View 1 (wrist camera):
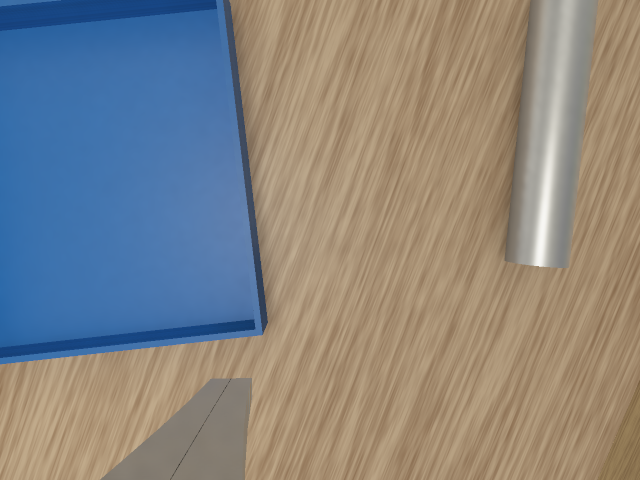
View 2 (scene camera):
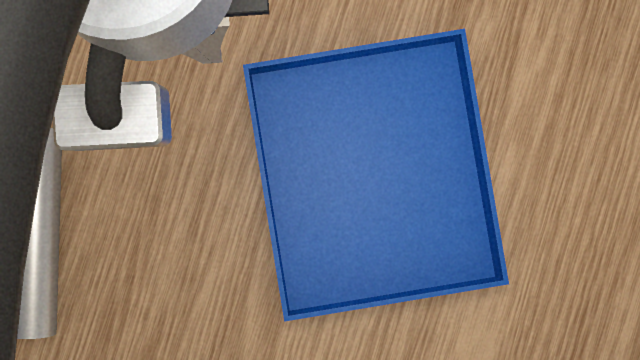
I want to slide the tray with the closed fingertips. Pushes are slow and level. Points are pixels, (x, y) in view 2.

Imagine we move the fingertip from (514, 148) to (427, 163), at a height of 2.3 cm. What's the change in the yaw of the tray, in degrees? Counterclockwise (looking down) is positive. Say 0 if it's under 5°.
0
